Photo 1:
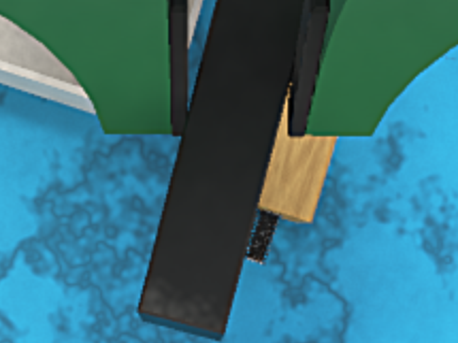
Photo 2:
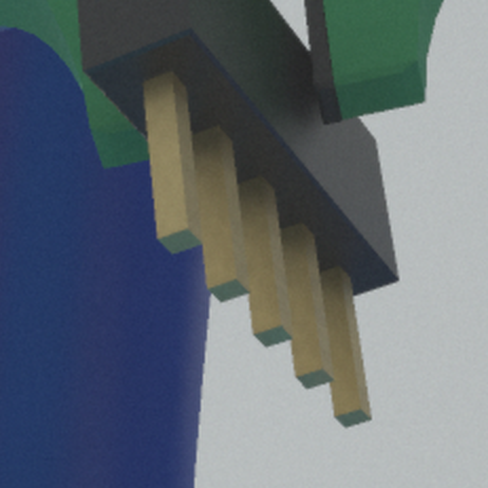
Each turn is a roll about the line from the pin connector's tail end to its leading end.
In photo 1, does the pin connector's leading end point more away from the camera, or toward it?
away
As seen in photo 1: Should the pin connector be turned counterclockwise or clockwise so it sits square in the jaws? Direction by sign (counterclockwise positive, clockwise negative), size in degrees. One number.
+14
